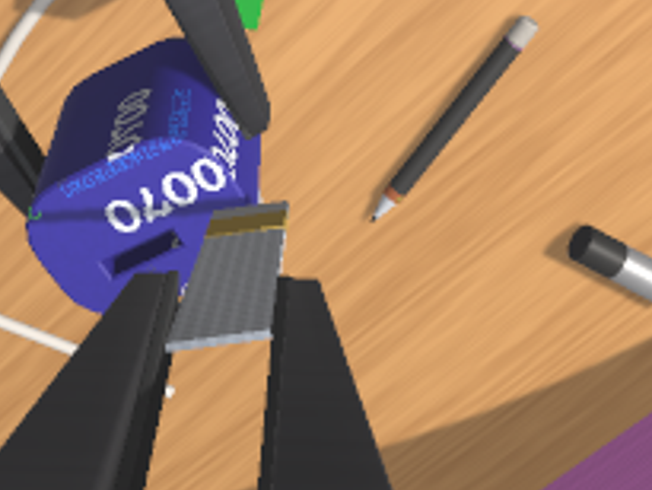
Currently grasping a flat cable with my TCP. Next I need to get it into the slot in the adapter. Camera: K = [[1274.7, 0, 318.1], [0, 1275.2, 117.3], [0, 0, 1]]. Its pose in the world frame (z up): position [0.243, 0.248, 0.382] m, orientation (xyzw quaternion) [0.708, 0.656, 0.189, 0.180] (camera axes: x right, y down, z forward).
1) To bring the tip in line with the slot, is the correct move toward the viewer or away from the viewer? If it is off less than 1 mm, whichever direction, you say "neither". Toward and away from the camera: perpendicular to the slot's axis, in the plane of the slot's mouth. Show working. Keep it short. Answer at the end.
Tip at (251, 210), slot at (141, 254)
Gap along the axis ≈ 2.7 mm
Pushed straight in, it lands at (252, 196)
Its miss has a component of 69.4 px toward the viewer
Scale that way ≈ 7.99 px/mm
Offset = 69.4 / 7.99 = 8.7 mm
=> away
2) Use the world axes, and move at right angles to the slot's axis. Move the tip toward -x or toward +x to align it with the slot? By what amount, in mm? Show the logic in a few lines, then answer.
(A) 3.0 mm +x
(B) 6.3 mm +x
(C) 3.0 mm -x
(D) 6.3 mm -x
Move to the right ≈ -10.9 mm, along [0.20, 0.98, 0.01]
Move away from the viewer ≈ 8.7 mm, along [0.98, -0.20, 0.02]
x: -10.9 × 0.2 + 8.7 × 0.98 = 6.3 mm
=> B
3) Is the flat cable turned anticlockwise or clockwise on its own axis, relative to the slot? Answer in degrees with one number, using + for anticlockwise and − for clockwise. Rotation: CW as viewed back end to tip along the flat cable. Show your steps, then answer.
Across its tip, its midline runs from (214, 215) to (288, 205)
Matched to the slot, that would run from (218, 228) to (284, 193)
So it's rolled about 20° clockwise
=> -20
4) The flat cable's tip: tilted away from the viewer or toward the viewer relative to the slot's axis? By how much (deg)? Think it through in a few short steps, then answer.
Tip at (251, 210)
30 mm back along its center line: (228, 302)
If it were straight, that would be at (243, 412)
The difference has a component of 94.9 px toward the viewer
At about 9.91 px/mm, that's 94.9 / 9.91 = 9.6 mm
Its back end leans asin(9.6 / 30) = 19° that way, so its tip points away from the viewer
=> away, 19 deg
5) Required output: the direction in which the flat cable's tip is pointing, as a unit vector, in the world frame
[0.35, 0.01, -0.94]
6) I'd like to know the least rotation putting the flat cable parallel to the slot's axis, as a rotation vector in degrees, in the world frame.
[-1, 19, 0]
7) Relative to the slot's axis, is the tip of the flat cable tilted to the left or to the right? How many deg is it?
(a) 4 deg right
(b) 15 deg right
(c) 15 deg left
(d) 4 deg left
a
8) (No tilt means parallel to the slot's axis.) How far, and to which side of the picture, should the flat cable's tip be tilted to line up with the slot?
4° to the left
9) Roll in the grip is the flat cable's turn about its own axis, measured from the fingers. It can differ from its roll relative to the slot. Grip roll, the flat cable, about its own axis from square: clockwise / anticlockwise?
anticlockwise
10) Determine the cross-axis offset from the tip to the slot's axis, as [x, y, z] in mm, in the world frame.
[6.3, -12.4, 0.1]
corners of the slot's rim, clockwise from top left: (100, 263), (170, 230), (182, 245), (111, 278)
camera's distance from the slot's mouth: 13.7 cm
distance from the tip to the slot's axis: 13.9 mm
